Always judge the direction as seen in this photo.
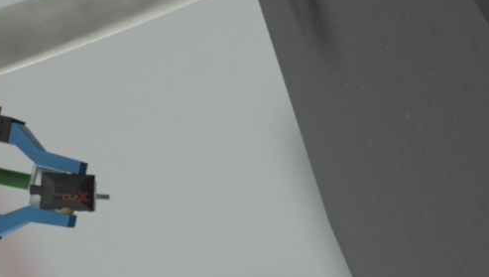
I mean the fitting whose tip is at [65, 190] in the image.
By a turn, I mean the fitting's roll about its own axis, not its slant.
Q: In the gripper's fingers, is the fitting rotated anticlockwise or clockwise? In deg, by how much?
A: 9 degrees anticlockwise
